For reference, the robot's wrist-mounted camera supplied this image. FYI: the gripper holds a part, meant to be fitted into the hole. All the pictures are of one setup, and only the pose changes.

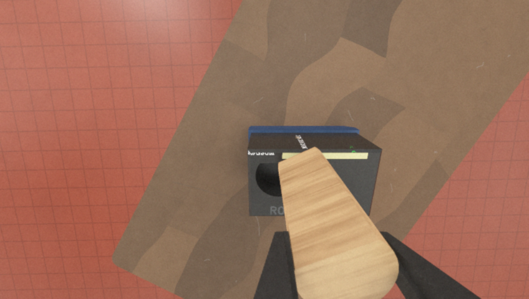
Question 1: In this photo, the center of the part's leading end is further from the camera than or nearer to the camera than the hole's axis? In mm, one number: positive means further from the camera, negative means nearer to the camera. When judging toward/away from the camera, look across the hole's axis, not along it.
-7.7
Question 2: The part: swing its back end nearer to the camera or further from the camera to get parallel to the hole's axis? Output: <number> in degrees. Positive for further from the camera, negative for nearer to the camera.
0
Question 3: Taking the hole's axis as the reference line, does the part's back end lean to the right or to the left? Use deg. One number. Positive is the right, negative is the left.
0
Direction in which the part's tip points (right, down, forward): [0.00, -0.33, 0.94]

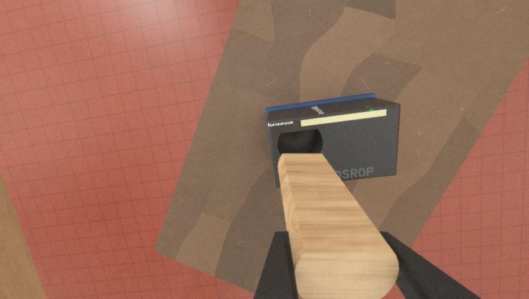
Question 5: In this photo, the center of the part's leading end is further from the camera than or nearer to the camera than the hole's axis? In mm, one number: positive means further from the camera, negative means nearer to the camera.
6.6
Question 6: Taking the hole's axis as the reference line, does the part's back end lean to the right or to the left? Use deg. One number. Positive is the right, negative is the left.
3
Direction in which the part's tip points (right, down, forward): [0.00, -0.33, 0.94]
